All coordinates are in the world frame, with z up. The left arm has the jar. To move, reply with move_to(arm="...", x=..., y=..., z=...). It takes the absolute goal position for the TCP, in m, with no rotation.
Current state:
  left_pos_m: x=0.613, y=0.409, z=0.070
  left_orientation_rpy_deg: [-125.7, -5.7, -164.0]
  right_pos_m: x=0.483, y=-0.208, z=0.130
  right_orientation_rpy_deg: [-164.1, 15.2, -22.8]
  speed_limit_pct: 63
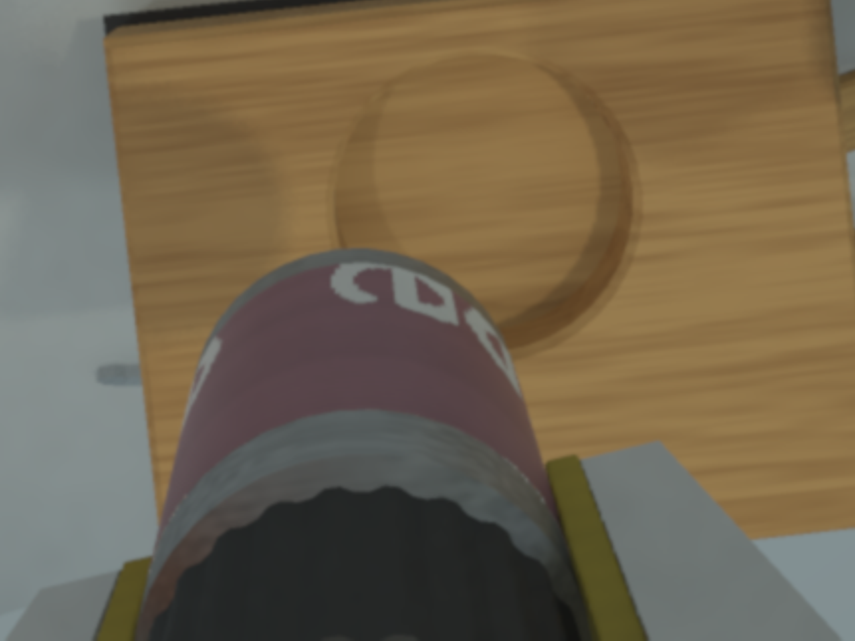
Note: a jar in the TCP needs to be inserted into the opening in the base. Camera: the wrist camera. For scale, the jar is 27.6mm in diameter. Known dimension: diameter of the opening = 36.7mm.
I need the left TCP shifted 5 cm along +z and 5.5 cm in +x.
move_to(arm="left", x=0.668, y=0.409, z=0.120)
